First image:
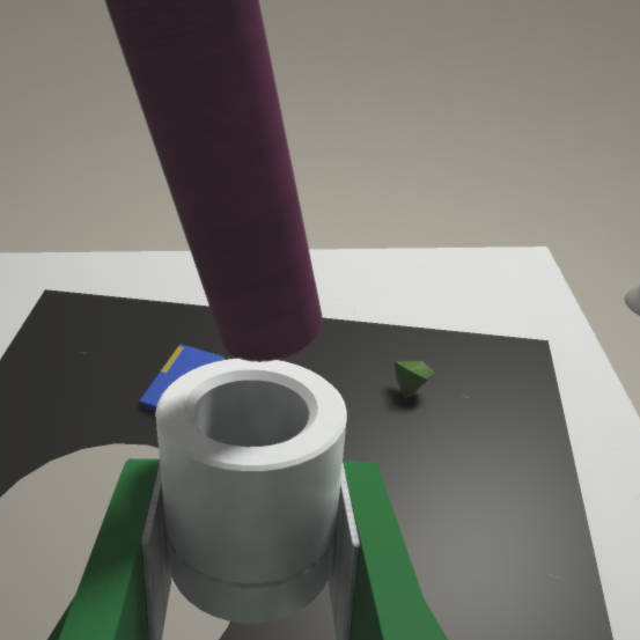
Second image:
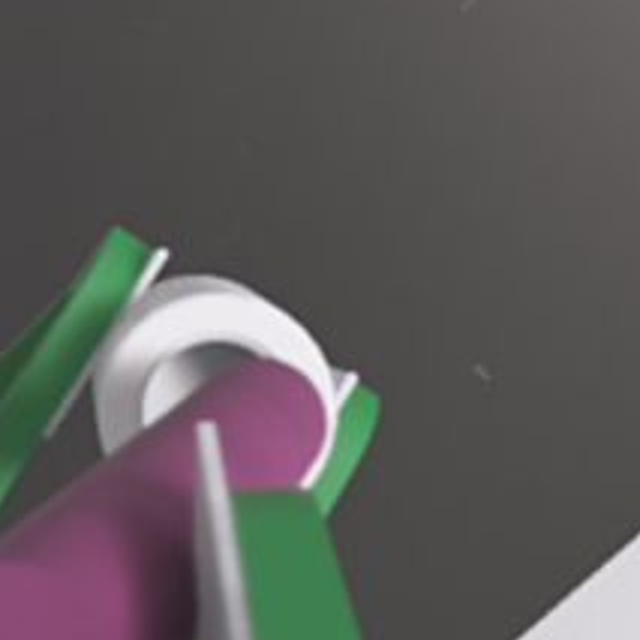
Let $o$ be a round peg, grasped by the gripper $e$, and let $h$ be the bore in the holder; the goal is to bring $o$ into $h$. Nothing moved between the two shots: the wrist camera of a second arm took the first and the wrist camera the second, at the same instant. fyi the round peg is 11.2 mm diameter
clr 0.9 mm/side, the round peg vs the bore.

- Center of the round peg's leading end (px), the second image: [262, 421]
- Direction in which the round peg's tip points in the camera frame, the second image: [0.26, -0.04, 0.96]
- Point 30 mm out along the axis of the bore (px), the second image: [258, 478]
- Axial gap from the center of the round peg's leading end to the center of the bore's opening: 8.9 mm
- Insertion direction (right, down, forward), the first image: [-0.01, 0.87, 0.50]

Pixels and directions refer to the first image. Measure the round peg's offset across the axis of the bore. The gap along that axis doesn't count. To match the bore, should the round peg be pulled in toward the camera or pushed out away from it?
Pulled in

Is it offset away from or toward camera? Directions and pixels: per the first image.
Away
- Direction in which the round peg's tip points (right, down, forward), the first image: [0.22, 0.74, 0.63]

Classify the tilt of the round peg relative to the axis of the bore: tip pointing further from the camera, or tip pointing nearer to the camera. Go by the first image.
Further

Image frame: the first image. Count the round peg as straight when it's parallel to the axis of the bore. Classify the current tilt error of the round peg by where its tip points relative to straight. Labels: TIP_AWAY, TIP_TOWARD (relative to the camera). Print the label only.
TIP_AWAY
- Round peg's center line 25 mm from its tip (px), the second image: [201, 486]
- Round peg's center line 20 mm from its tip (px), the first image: [224, 153]
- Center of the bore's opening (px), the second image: [217, 413]
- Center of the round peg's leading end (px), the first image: [271, 326]
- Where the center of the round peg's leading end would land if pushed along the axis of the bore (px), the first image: [269, 394]
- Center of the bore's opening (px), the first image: [251, 404]

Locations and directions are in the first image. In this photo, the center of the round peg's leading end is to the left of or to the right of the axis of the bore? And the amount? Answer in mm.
2.1 mm right
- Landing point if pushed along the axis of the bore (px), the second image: [249, 405]
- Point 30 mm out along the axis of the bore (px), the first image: [252, 126]

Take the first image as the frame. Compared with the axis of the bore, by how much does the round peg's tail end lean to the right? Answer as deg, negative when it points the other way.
-13
